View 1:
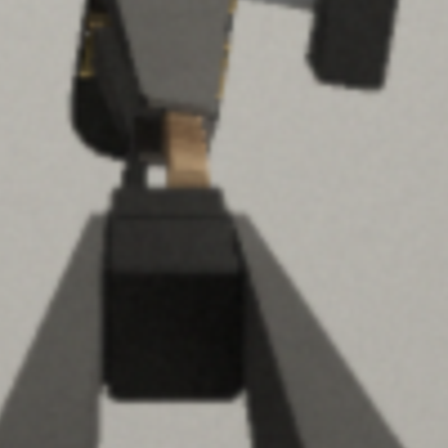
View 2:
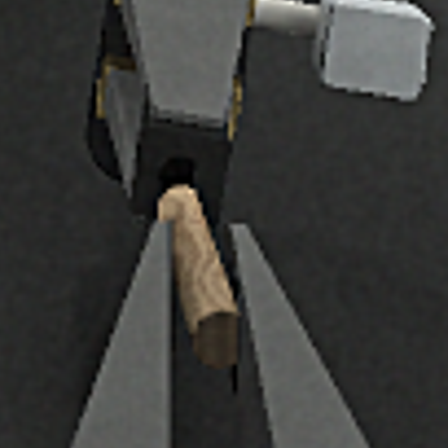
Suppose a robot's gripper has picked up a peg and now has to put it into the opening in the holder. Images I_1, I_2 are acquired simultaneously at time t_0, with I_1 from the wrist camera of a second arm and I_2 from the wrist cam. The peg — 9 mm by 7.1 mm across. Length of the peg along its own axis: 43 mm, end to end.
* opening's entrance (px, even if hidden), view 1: [167, 242]
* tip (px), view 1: [188, 181]
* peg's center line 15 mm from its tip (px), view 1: [184, 144]
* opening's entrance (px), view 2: [180, 177]
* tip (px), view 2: [180, 209]
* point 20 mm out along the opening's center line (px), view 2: [181, 215]
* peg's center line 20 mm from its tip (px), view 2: [197, 261]
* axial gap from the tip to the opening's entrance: 0.0299 m
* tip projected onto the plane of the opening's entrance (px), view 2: [179, 152]
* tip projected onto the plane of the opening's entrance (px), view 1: [197, 249]
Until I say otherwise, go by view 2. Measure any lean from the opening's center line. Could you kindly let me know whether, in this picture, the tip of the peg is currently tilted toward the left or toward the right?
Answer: The tip is tilted toward the left.
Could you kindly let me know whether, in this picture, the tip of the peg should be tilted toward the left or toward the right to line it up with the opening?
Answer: The tip should be tilted toward the right.
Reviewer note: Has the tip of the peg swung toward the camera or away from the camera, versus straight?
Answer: The tip has swung 2° toward the camera.
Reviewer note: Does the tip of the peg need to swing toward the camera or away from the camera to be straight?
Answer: The tip needs to swing 2° away from the camera.
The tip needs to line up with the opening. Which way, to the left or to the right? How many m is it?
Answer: right, 0.0002 m
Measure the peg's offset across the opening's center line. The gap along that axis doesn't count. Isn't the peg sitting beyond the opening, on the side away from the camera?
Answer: No
